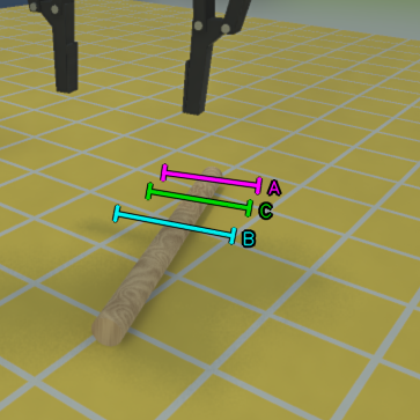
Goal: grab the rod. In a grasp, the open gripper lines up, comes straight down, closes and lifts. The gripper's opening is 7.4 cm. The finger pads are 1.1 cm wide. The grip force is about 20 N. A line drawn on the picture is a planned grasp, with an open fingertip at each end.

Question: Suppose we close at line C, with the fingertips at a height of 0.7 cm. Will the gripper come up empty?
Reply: No
